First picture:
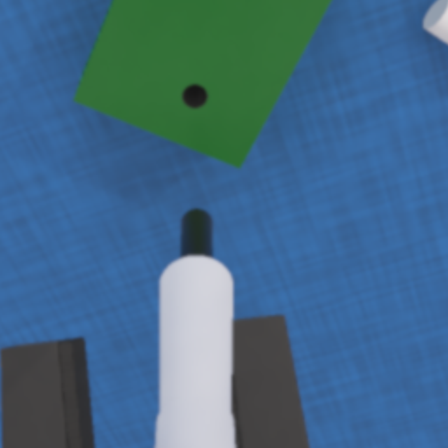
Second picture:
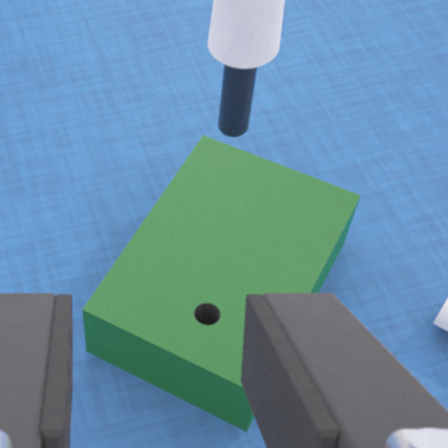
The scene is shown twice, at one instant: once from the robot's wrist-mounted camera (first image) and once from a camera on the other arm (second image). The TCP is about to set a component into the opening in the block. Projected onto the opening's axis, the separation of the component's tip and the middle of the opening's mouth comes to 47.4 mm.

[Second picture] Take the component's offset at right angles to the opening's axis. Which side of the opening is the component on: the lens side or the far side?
the far side

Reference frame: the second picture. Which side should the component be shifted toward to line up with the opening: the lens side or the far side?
the lens side
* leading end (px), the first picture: [196, 221]
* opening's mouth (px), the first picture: [194, 96]
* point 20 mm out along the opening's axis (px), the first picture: [195, 142]
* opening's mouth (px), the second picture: [207, 313]
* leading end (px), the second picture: [233, 126]
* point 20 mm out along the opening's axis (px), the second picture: [216, 250]
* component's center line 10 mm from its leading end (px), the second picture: [239, 72]
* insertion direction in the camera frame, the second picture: [0.04, 0.57, 0.82]
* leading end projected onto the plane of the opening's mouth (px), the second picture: [208, 308]
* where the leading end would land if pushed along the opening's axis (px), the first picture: [195, 89]

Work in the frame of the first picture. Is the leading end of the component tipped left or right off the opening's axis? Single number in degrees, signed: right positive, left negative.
1

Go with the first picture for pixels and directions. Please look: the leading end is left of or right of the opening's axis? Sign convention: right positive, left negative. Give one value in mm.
0.1
